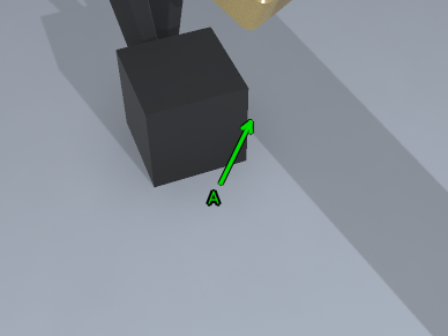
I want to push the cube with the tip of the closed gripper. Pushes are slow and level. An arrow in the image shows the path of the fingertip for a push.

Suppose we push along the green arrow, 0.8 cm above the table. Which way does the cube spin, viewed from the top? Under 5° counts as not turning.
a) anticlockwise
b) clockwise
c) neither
a
